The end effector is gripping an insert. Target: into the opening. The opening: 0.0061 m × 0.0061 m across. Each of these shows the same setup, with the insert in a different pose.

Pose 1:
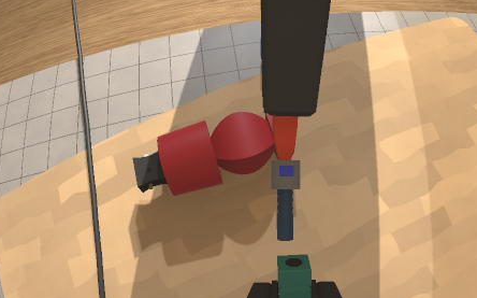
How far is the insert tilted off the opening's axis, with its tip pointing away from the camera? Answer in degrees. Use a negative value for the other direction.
-17
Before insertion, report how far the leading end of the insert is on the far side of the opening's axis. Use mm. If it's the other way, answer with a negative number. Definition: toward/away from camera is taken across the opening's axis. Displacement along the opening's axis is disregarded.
-3.0
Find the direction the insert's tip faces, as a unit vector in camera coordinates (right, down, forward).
[0.00, 1.00, 0.08]
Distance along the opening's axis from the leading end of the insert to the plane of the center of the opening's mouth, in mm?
11.3 mm

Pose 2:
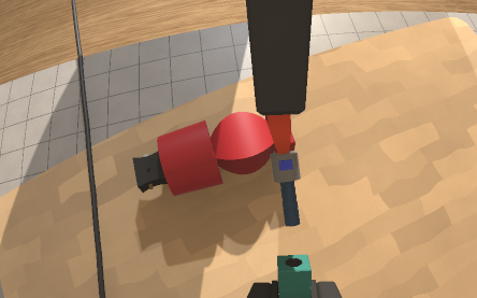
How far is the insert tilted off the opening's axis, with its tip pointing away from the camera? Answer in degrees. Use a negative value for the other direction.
-8
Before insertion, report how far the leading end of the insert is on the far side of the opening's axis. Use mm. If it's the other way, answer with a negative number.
10.4
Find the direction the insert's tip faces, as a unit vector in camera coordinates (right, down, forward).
[0.13, 0.97, 0.23]
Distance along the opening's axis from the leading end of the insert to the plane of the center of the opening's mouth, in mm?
11.0 mm

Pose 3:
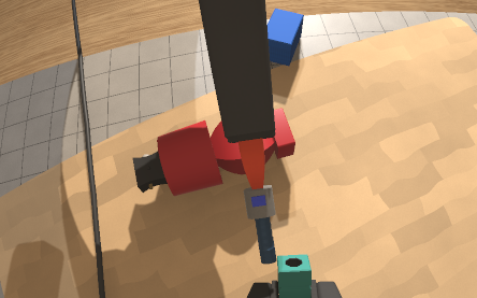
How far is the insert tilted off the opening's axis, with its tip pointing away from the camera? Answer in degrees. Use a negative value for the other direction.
-12
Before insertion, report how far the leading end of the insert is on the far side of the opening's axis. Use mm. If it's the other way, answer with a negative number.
-0.4
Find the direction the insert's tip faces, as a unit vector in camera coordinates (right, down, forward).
[0.14, 0.98, 0.16]
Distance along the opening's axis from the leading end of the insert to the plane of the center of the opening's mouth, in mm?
0.9 mm

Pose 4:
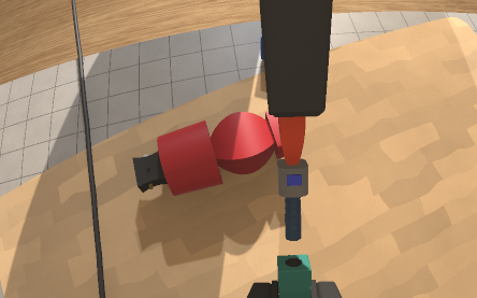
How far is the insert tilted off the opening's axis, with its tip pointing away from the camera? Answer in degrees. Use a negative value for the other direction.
0
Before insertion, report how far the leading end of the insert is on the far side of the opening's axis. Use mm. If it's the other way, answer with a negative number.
0.0
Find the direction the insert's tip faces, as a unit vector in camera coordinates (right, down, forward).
[0.02, 0.93, 0.36]
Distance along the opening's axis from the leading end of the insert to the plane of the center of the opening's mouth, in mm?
10.5 mm

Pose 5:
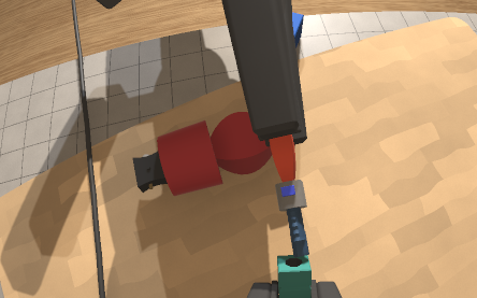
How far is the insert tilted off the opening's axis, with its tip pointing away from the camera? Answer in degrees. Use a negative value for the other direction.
-26
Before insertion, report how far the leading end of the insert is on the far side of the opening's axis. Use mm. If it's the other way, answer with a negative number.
1.5
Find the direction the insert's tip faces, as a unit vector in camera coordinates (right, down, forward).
[0.17, 0.98, -0.09]
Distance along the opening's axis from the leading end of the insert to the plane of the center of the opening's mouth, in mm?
1.9 mm

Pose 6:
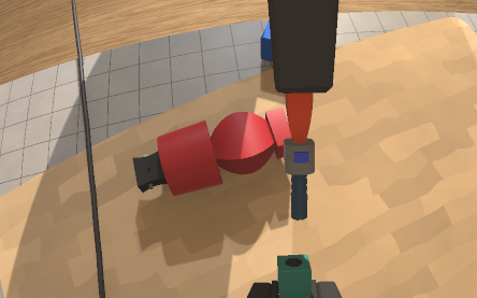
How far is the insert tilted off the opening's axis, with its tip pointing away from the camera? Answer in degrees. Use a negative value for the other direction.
0
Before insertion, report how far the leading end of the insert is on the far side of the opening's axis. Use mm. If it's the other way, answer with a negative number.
2.9
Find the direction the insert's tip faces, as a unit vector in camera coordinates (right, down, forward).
[0.01, 0.93, 0.37]
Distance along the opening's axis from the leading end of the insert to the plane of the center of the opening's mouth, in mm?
17.3 mm

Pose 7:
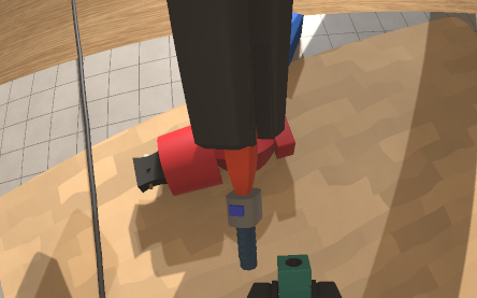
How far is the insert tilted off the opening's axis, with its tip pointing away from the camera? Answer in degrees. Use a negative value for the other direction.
-2
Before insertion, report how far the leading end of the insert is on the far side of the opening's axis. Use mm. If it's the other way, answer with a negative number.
-4.8
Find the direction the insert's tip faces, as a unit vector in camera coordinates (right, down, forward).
[0.02, 0.95, 0.33]
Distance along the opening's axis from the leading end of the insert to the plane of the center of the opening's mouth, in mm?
1.8 mm

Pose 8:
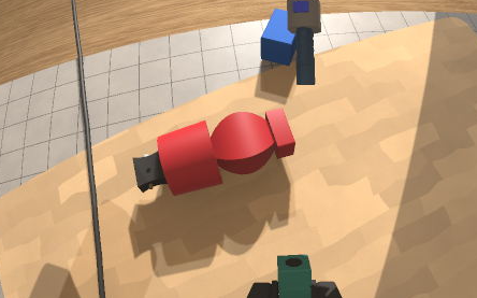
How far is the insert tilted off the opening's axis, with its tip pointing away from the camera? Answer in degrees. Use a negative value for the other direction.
-6
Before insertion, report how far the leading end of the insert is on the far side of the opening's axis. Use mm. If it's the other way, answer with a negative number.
0.6
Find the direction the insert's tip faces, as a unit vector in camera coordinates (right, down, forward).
[0.02, 0.97, 0.25]
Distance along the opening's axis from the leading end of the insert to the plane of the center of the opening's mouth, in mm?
64.7 mm
